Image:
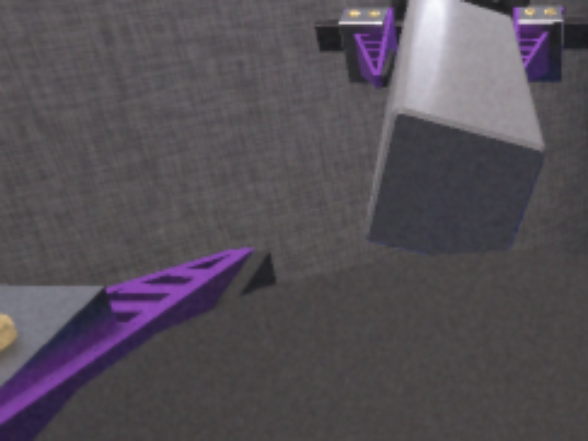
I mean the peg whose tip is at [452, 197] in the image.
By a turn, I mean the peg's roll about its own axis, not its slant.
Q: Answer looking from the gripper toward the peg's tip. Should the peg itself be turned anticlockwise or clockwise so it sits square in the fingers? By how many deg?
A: Clockwise, 19°
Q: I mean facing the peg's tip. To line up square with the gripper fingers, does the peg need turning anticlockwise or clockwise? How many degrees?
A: Anticlockwise, 19°
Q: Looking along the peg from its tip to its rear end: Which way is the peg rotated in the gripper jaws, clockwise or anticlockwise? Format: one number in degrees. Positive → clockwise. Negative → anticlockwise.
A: +19
